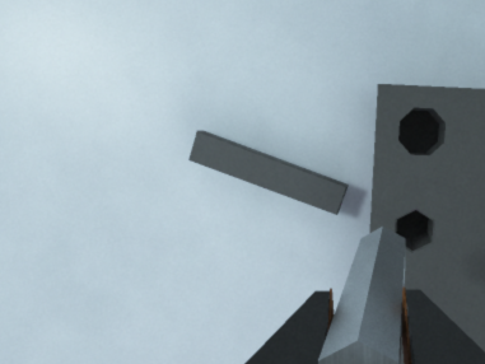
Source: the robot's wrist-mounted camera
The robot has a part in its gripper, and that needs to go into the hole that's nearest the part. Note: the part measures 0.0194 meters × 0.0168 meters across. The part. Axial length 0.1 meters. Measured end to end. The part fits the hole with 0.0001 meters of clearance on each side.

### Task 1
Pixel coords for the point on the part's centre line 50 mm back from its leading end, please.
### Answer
[374, 298]
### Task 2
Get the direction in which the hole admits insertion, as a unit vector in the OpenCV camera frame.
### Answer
[0.04, -0.24, 0.97]
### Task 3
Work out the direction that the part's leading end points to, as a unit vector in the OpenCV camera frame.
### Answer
[0.10, -0.31, 0.95]
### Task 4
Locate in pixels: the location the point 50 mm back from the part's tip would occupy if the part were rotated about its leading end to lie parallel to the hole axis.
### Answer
[383, 286]
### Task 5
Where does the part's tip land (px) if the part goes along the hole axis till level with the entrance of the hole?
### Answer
[382, 228]
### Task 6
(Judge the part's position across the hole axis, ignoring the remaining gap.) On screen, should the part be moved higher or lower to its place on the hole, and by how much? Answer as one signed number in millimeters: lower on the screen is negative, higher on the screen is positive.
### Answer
-1 mm
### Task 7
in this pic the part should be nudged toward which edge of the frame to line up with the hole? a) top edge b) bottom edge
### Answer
b
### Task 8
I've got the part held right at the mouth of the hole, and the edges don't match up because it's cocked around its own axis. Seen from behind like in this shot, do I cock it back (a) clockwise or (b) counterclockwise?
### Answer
a
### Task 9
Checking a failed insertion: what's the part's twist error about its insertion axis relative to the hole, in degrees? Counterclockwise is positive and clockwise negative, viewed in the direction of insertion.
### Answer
4°
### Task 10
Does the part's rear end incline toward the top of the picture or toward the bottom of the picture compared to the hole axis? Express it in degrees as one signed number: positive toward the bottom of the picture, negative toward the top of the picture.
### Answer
4
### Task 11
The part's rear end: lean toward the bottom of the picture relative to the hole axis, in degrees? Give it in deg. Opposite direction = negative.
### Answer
4
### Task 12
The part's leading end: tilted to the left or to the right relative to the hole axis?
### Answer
Right
